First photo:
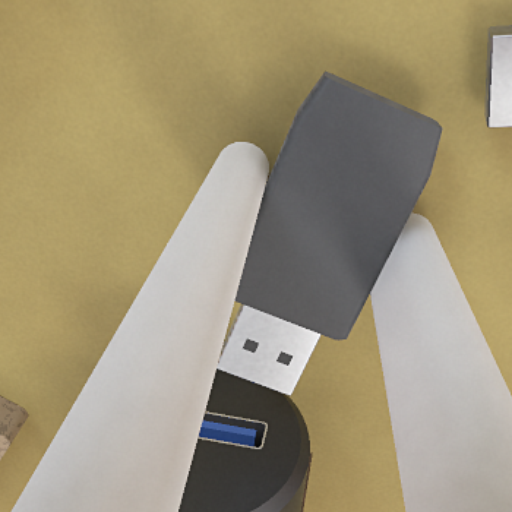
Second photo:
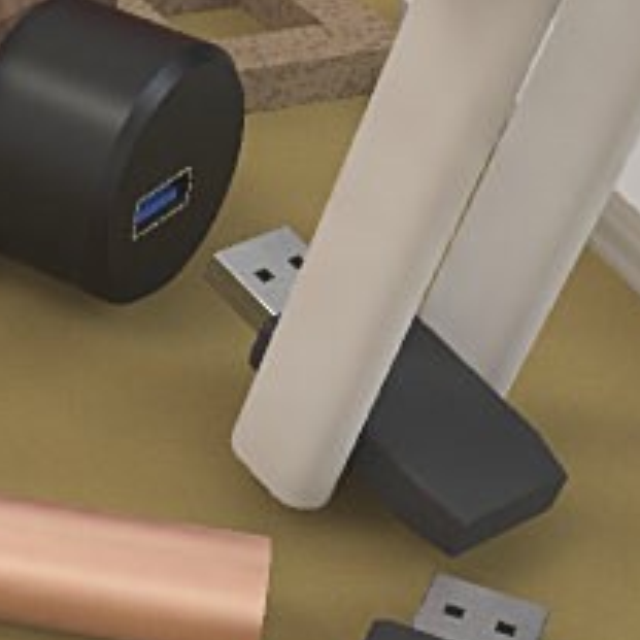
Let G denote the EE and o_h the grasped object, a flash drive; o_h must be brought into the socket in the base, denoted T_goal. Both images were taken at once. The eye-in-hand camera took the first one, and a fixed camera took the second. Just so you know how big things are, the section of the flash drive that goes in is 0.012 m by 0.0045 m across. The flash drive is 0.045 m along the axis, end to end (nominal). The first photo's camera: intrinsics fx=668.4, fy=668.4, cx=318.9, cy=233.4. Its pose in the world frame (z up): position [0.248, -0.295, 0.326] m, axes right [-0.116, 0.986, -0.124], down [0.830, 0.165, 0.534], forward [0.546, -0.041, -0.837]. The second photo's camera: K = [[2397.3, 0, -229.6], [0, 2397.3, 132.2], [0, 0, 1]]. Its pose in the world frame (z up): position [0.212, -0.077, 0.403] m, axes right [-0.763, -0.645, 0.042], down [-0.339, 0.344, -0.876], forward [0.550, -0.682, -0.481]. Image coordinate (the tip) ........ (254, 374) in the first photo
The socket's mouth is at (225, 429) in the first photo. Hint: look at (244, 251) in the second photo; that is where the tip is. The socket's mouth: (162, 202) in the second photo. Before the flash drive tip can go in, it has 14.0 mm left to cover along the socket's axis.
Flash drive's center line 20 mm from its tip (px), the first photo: (307, 262)
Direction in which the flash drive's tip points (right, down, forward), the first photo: [-0.40, 0.86, 0.32]
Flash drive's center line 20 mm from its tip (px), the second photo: (356, 363)
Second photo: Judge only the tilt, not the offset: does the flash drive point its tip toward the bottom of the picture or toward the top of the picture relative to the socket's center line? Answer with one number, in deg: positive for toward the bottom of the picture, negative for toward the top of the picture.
-20
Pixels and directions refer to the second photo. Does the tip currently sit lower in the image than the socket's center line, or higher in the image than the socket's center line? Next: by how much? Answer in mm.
2 mm lower
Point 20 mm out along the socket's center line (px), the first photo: (231, 337)
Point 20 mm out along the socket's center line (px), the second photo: (304, 261)
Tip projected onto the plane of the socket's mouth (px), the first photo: (249, 436)
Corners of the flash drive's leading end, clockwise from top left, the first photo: (219, 353), (292, 380), (290, 397), (214, 369)
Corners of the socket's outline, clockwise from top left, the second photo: (137, 203), (191, 167), (186, 201), (132, 238)
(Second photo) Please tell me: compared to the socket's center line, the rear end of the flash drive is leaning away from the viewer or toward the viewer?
Toward
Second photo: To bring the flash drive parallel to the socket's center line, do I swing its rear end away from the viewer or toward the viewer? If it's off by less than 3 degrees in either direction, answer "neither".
Away
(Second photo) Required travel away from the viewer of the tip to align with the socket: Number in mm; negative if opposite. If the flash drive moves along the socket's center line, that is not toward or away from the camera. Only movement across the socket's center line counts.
4
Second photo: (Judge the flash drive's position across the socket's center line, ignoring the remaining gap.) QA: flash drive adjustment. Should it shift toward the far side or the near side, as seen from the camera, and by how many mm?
Far side, 4 mm
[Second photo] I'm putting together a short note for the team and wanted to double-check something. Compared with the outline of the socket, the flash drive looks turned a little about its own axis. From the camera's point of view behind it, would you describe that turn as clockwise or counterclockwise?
Counterclockwise
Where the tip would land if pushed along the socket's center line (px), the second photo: (145, 209)
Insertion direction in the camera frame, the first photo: [-0.12, 0.83, 0.55]
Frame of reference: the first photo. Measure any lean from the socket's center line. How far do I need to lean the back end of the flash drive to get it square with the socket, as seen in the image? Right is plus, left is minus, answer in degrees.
-18°
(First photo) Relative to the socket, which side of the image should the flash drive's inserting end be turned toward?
Right
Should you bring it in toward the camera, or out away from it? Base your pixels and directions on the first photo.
Out away from it
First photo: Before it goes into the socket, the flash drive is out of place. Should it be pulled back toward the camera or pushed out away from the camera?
Pushed out
